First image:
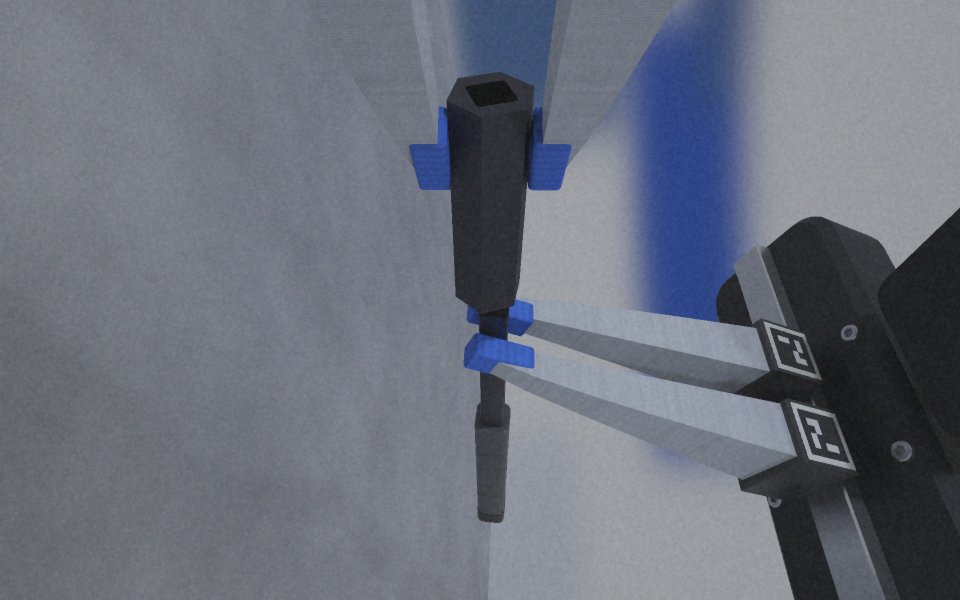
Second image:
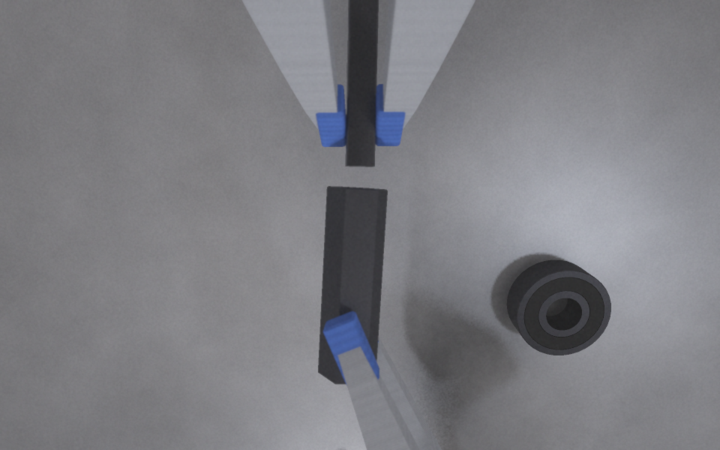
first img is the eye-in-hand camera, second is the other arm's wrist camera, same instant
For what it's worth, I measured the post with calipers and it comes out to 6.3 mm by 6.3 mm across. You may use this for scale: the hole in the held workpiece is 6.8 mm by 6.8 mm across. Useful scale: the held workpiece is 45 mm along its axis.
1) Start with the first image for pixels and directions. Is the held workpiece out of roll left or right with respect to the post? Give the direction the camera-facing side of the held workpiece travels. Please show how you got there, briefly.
Across its leading end, its midline runs from (457, 297) to (517, 283)
Matched to the post, that would run from (456, 287) to (519, 292)
So it's rolled about 25° right
So: right
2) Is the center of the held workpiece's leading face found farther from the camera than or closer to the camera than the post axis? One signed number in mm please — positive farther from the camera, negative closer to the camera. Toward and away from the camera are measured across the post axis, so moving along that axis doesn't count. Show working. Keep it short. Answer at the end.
The first image: leading end at (487, 289), post at (494, 305)
The second image: leading end at (357, 187), post at (359, 166)
Let g be the gap along the axis, d the offset away from the first image's camera, and s the offset to the right in the first image
s ≈ -1.4 mm
In the first image it looks 3.3 mm out along the axis: 0.63 g + 0.78 d + 0.01 s = 3.3
In the second image it looks 4.9 mm out along the axis: 1.0 g - 0.03 s = 4.9
Solving: g = 4.9 mm, d = 0.3 mm
So: 0.3
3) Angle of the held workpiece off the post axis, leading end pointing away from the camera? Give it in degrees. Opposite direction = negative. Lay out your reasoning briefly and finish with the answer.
Leading end at (487, 289)
30 mm back along its center line: (489, 173)
If it were straight, that would be at (488, 177)
The difference has a component of 3.9 px farther from the camera
At about 3.61 px/mm, that's 3.9 / 3.61 = 1.1 mm
Its tail end leans asin(1.1 / 30) = 2° that way, so its leading end points closer to the camera
So: -2
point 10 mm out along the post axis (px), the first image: (494, 275)
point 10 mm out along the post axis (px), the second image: (358, 210)
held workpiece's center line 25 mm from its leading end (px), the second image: (351, 292)
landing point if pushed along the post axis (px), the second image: (358, 166)
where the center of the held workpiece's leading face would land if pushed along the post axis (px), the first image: (487, 304)
